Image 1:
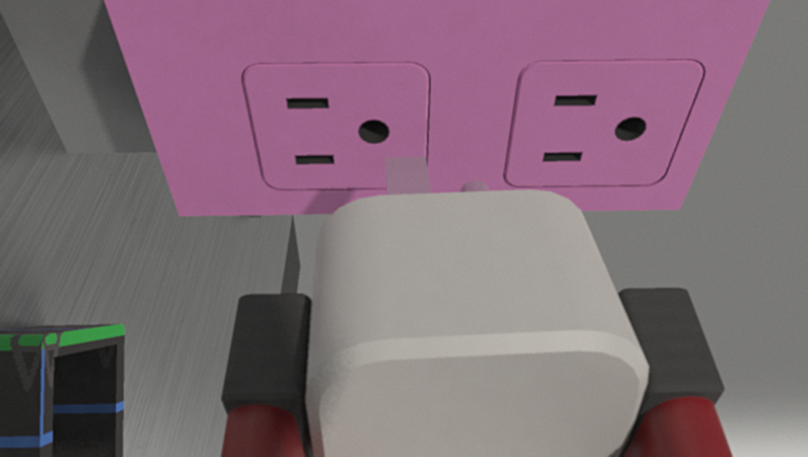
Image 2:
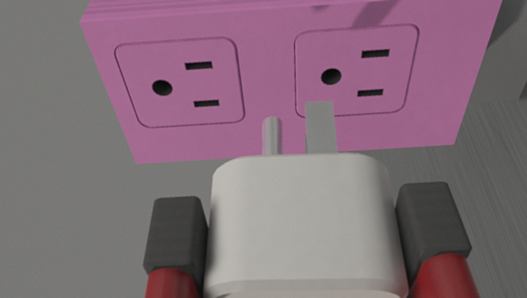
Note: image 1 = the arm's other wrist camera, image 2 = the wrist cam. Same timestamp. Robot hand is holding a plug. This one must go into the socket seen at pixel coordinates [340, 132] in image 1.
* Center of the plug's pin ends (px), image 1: (437, 192)
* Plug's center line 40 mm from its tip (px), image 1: (470, 390)
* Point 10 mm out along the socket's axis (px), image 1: (338, 170)
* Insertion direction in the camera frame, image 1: [-0.02, -0.75, 0.66]
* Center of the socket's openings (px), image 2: (353, 75)
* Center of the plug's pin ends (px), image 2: (296, 120)
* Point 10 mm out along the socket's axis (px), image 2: (359, 99)
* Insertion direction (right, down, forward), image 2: [-0.02, -0.72, 0.69]
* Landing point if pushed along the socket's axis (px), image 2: (292, 80)
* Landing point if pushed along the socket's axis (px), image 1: (432, 129)
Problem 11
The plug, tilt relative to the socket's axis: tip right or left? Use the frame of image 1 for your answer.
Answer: Left
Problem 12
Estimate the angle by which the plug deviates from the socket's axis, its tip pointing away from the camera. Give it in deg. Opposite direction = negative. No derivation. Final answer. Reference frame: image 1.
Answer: 9
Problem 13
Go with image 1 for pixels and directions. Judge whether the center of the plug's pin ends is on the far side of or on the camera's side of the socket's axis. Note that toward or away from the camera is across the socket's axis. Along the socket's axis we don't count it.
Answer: Camera's side
